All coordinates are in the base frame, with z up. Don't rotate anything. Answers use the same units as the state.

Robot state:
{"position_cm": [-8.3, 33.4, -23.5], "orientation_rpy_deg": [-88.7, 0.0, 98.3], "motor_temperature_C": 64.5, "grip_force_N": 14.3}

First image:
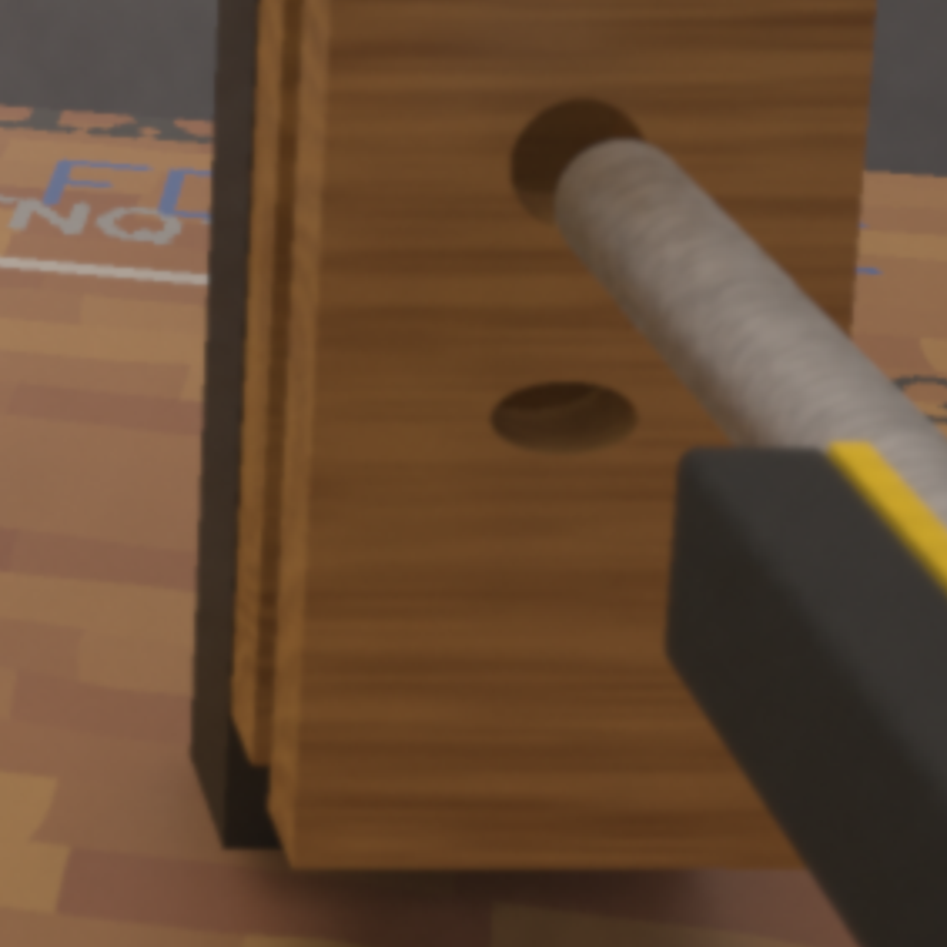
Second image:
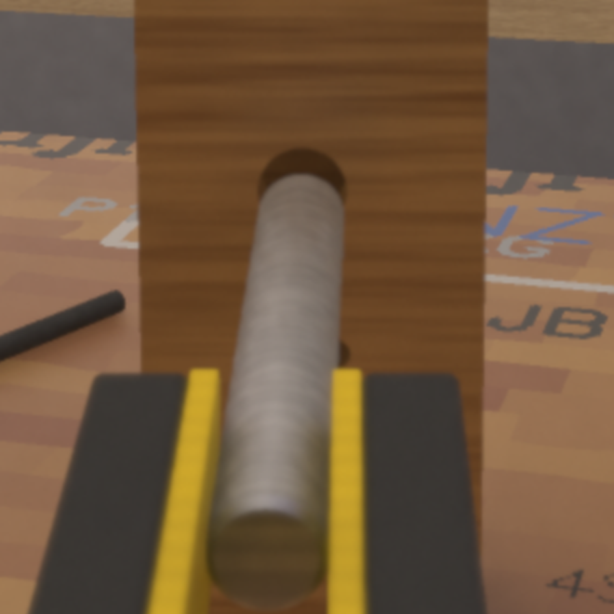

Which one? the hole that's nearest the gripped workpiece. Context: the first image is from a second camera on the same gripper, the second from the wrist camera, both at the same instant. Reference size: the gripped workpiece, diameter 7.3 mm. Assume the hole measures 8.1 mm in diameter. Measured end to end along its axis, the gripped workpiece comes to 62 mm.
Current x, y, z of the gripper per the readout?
[-8.3, 33.4, -23.5]
